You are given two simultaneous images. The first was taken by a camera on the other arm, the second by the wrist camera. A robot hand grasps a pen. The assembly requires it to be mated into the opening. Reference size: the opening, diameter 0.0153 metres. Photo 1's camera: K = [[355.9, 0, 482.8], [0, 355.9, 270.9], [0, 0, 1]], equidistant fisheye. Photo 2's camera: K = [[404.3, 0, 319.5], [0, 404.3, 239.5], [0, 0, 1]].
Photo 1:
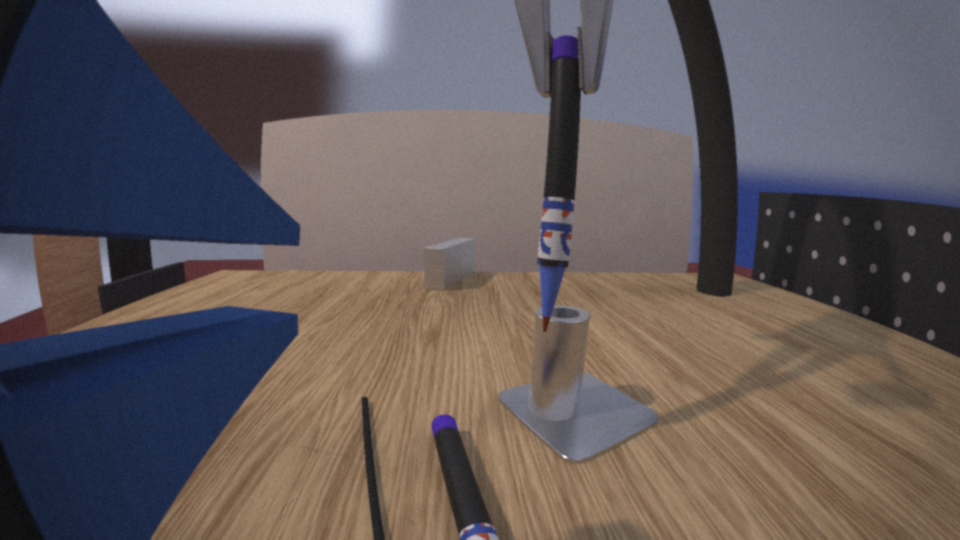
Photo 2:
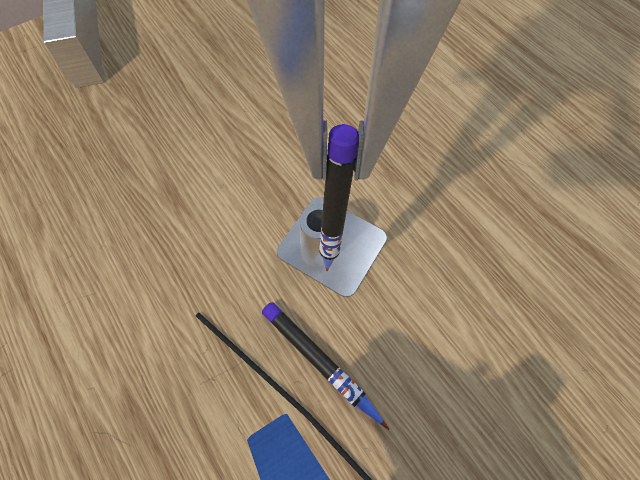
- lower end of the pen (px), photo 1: [544, 331]
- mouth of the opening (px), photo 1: [562, 312]
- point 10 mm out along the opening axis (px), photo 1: [564, 290]
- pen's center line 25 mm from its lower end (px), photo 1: [553, 259]
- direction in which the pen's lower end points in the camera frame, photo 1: [-0.09, 0.99, 0.11]
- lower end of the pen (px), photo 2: [327, 270]
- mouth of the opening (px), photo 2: [318, 220]
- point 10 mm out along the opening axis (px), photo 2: [319, 212]
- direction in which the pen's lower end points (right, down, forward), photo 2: [-0.04, 0.51, 0.86]
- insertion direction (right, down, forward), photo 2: [-0.02, 0.41, 0.91]
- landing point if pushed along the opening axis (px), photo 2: [326, 272]
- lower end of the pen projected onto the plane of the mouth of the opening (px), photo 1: [544, 339]

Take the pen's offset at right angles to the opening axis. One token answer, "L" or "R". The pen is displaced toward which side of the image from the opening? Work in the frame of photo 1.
L

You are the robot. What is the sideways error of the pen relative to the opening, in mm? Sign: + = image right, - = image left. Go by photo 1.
-6.5 mm

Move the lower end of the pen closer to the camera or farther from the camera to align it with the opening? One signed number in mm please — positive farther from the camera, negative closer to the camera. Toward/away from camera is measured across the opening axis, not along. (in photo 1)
32.7

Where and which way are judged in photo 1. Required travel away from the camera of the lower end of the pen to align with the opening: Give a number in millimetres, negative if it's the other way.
32.7

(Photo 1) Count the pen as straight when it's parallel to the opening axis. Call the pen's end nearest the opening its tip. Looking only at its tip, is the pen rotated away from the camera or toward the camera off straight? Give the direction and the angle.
Toward the camera, 6°

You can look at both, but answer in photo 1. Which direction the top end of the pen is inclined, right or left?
It is inclined to the right.

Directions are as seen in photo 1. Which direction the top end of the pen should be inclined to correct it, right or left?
It should be inclined to the left.

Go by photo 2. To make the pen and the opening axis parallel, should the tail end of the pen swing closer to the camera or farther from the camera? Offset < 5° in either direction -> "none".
closer

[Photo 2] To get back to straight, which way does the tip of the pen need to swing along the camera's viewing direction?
Away from the camera
